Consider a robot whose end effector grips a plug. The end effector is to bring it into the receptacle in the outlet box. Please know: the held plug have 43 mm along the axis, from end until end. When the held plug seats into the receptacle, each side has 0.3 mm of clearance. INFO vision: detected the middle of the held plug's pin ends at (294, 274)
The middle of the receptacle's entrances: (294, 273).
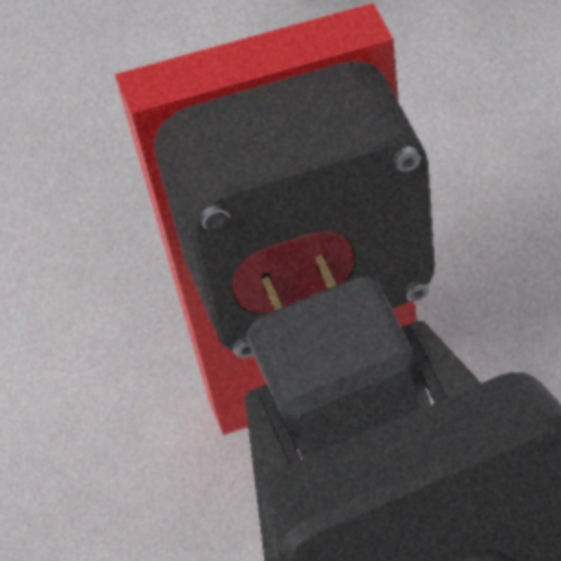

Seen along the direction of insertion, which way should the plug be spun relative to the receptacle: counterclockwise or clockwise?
It should be spun clockwise.
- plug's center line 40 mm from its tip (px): (359, 411)
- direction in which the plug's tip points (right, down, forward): [-0.43, -0.79, 0.43]
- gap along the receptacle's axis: 0 mm
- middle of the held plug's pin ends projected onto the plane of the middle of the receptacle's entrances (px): (294, 273)
